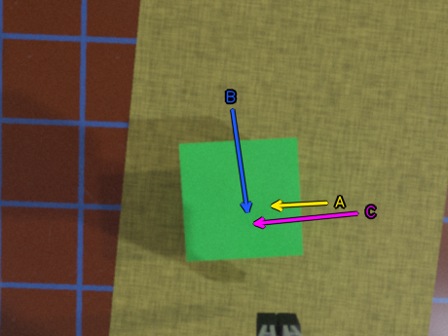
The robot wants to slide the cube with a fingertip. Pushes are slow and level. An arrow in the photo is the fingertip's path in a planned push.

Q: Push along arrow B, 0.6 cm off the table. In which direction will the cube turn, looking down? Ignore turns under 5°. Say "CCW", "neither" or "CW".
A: neither

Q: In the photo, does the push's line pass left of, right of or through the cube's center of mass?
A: Through it

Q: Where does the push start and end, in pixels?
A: From (232, 110) to (247, 211)
